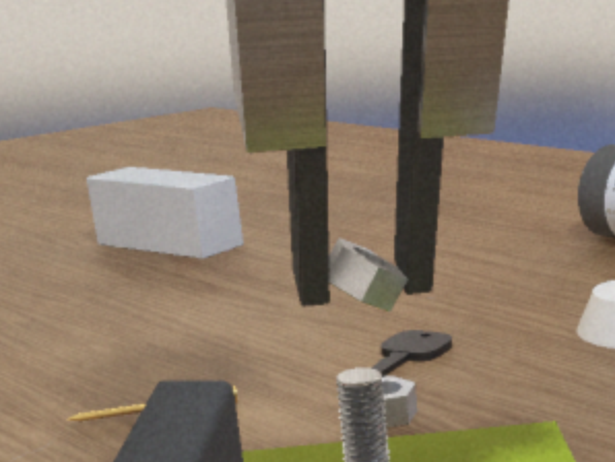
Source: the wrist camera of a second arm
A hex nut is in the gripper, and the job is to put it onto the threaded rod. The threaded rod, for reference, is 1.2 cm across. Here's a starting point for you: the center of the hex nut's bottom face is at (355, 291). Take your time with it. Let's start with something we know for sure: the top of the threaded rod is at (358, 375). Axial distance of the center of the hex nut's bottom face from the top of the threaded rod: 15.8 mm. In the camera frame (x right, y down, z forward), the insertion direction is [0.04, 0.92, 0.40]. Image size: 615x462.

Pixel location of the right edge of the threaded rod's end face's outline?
(381, 373)
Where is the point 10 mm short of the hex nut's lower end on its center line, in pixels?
(372, 258)
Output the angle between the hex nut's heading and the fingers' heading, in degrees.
42°
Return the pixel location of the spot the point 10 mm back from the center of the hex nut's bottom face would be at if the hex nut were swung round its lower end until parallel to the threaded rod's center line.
(352, 255)
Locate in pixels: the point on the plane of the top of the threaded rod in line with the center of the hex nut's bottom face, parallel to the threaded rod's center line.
(360, 347)
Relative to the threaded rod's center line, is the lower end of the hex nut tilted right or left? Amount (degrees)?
left, 32°
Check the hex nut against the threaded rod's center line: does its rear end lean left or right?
right
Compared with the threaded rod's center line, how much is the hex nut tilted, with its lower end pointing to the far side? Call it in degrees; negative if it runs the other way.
-5
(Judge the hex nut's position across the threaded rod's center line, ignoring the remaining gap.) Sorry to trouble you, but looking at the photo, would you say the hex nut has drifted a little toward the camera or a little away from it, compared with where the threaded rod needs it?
away
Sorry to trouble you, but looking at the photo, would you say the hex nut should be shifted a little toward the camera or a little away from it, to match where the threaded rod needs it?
toward
